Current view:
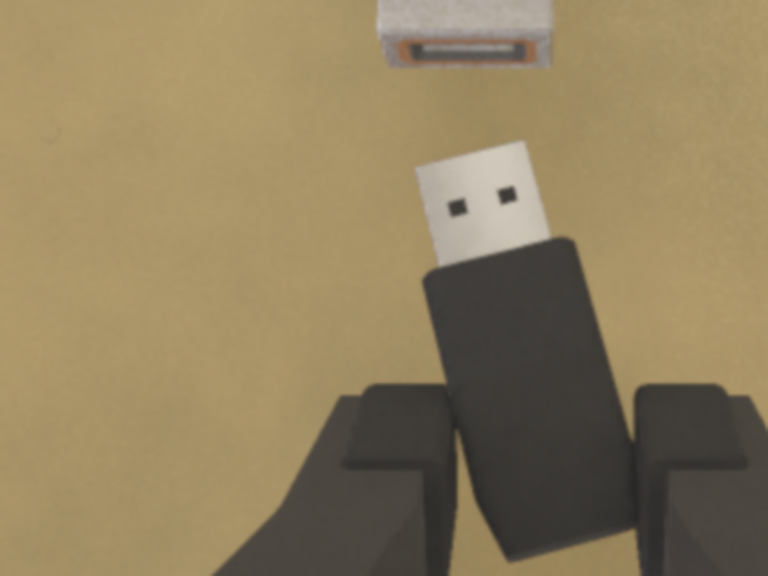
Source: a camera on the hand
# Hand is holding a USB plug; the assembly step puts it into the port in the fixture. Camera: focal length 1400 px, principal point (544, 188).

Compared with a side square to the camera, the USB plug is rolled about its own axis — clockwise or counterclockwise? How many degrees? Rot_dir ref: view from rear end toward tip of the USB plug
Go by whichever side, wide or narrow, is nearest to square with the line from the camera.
2° clockwise
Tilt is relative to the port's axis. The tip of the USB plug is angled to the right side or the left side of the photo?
It is angled to the left side.
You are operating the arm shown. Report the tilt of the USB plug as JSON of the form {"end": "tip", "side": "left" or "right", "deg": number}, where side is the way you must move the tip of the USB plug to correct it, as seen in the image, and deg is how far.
{"end": "tip", "side": "right", "deg": 15}
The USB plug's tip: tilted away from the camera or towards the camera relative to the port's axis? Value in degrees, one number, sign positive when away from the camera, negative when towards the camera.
4
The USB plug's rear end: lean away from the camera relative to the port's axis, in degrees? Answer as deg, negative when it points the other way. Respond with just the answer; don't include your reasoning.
-4
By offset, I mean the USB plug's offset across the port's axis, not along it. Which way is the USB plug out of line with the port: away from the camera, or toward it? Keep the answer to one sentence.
It is out of line away from the camera.
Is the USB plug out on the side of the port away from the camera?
Yes
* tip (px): (470, 159)
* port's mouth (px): (467, 51)
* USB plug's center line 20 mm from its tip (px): (517, 337)
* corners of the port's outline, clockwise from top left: (406, 42), (525, 42), (526, 60), (411, 60)
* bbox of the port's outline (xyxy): [406, 42, 526, 60]
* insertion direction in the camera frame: [0.00, -0.96, 0.28]
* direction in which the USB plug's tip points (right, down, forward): [-0.26, -0.91, 0.33]
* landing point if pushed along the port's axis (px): (472, 63)
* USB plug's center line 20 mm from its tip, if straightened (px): (467, 346)
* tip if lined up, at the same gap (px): (465, 149)
